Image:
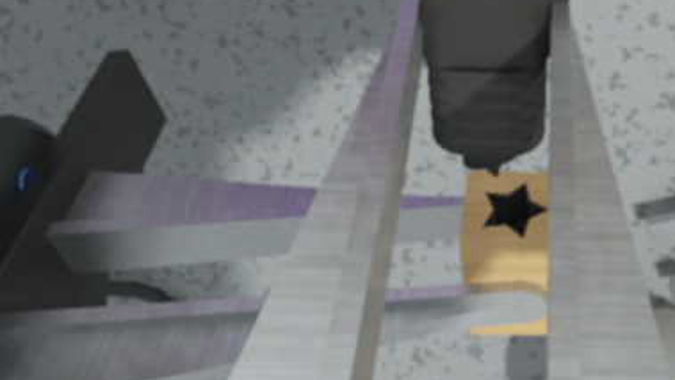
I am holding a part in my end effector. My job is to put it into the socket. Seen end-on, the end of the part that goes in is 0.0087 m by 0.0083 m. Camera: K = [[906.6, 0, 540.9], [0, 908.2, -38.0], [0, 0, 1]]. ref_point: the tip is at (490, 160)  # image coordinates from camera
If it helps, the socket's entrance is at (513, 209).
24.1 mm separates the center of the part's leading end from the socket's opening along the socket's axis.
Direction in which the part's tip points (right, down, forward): [-0.02, 0.77, 0.64]
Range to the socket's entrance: 16.0 cm
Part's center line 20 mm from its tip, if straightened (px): (482, 57)
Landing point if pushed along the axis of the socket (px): (498, 262)
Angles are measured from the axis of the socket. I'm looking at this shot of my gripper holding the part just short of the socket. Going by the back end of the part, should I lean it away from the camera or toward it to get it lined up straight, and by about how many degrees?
Away from the camera, 4°
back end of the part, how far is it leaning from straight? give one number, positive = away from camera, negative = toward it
-4°
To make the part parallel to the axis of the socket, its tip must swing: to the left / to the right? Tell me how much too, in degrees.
2 deg right
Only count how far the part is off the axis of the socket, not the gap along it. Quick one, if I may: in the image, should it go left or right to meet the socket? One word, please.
right
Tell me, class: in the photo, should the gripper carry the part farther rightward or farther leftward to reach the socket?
It should carry it farther rightward.
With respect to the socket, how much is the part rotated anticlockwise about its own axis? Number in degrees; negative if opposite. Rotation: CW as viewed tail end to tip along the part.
0
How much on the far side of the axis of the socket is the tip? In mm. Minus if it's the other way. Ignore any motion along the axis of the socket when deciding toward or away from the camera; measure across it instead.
-10
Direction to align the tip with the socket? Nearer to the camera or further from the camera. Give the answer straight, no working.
Further
